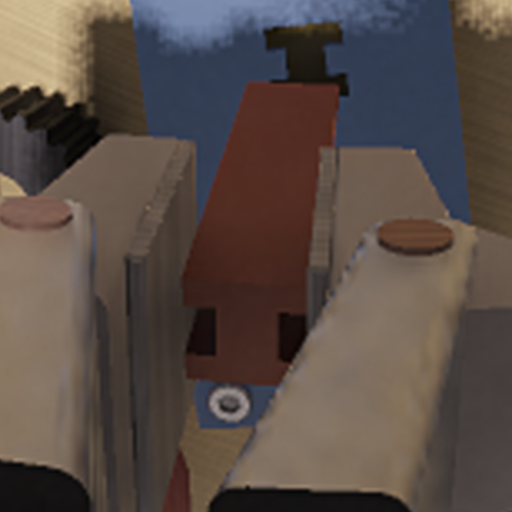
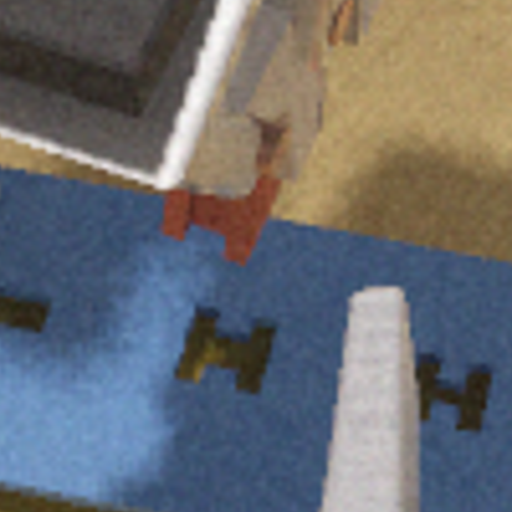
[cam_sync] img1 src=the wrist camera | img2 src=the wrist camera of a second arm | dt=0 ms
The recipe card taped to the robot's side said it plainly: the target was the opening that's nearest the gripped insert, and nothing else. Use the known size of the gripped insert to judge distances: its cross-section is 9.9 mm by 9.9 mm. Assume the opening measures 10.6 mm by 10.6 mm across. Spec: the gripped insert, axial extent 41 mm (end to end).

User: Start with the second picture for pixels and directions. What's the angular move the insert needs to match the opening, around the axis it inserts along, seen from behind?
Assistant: 8 degrees counterclockwise
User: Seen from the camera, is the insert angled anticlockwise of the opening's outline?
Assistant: No
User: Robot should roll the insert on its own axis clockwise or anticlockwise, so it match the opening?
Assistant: anticlockwise
